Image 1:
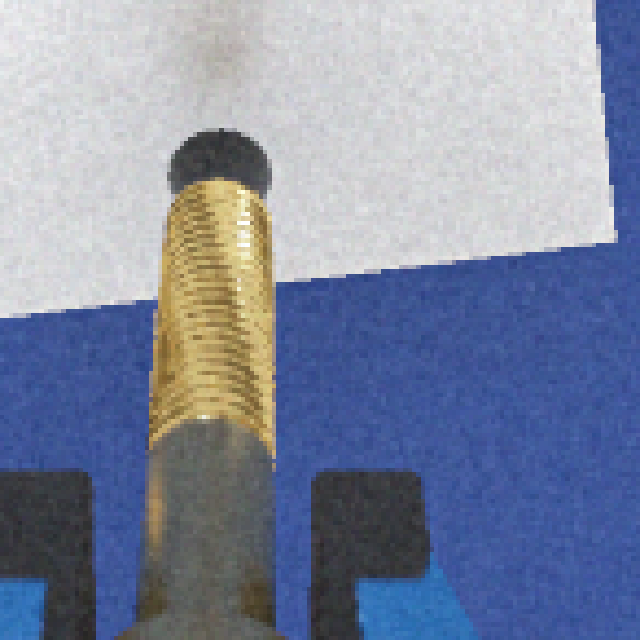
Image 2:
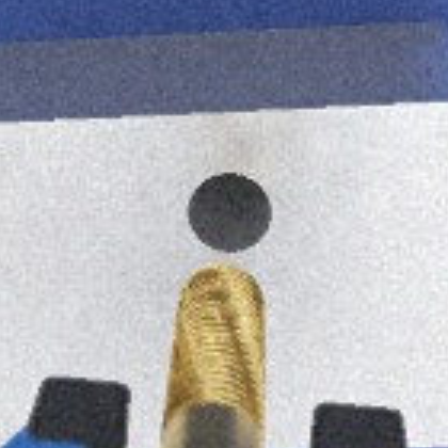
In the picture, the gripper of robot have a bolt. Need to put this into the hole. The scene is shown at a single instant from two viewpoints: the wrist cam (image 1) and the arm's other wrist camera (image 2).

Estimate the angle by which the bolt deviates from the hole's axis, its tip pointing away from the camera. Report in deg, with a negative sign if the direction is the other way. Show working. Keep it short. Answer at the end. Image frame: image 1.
Tip at [218, 225]
30 mm back along its center line: [211, 443]
If it were straight, that would be at [218, 440]
The difference has a component of 3.3 px away from the camera
At about 11.15 px/mm, that's 3.3 / 11.15 = 0.3 mm
Its back end leans asin(0.3 / 30) = 1° that way, so its tip points towards the camera
So: -1
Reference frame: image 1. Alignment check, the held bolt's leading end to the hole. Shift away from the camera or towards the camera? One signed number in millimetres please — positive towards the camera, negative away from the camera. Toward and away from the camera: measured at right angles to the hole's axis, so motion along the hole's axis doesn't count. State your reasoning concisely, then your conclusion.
Image 1: tip at [218, 225], hole at [219, 176]
Image 2: tip at [221, 302], hole at [229, 213]
Let g be the gap along the axis, d the offset away from image 1's camera, and s the offset to the right in image 1
s ≈ -0.1 mm
In image 1 it looks 4.3 mm out along the axis: 0.51 g + 0.86 d = 4.3
In image 2 it looks 10.0 mm out along the axis: 0.36 g - 0.93 d + 0.03 s = 10.0
Solving: g = 16.1 mm, d = -4.5 mm
So: -4.5
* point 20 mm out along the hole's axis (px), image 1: [220, 293]
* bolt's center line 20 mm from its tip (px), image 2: [216, 384]
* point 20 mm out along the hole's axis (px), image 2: [222, 278]
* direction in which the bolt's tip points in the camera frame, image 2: [0.03, -0.21, 0.98]
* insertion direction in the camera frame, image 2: [0.05, -0.21, 0.98]
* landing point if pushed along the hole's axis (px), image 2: [228, 247]
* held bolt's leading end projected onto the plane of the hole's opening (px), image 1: [218, 134]
